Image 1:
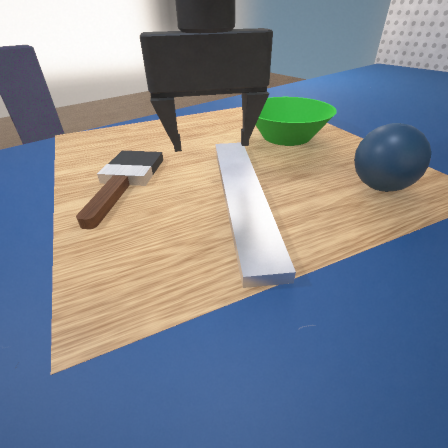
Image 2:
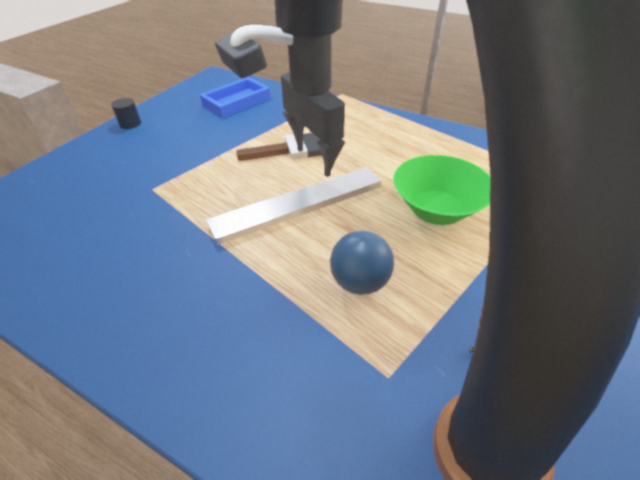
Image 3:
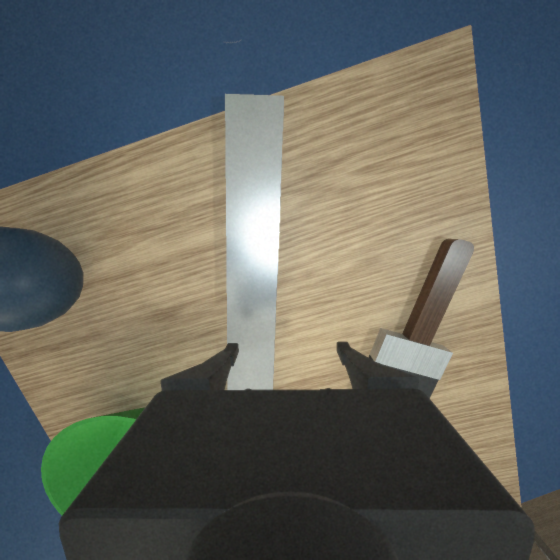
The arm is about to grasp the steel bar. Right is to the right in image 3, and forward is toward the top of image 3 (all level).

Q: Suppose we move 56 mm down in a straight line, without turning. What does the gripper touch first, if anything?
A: The steel bar
